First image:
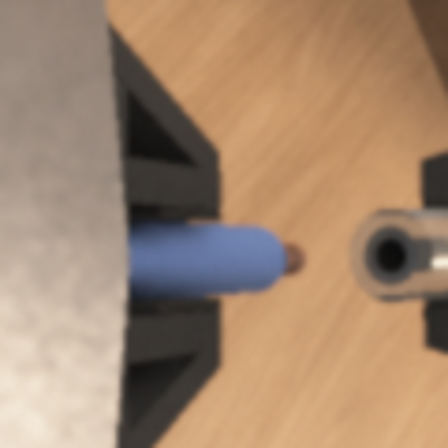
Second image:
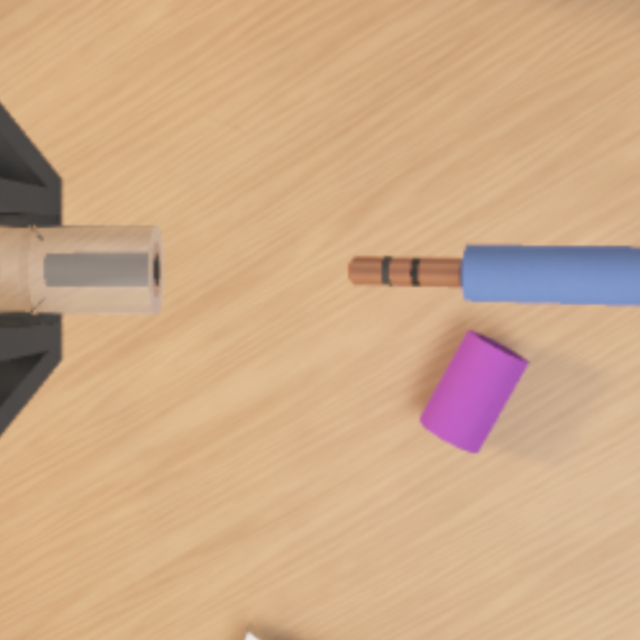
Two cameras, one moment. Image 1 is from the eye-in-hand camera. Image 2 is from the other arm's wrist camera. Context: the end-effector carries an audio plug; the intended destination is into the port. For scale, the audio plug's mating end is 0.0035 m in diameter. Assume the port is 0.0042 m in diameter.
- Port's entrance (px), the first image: (390, 255)
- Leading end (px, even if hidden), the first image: (292, 259)
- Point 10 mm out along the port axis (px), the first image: (352, 257)
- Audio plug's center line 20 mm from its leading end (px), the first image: (235, 259)
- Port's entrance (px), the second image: (156, 269)
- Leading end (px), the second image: (350, 270)
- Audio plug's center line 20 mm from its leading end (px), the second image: (519, 273)
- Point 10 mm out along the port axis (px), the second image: (236, 269)
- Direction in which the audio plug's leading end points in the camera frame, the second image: [-0.92, -0.02, 0.40]
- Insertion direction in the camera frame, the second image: [-0.98, 0.00, 0.18]
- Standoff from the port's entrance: 23.9 mm
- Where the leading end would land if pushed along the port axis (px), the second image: (156, 270)
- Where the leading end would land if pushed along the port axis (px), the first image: (390, 254)
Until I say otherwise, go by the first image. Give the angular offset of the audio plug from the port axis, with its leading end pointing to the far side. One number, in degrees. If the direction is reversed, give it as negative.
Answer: 13
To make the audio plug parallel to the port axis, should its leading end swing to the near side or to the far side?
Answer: Near side
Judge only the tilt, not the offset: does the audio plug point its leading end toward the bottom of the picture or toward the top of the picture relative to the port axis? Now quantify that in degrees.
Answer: 1° down
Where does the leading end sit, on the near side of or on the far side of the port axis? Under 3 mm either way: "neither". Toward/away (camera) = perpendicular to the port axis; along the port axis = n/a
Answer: neither
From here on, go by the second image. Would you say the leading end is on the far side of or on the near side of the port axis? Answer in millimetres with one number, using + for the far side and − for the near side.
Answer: 0.1
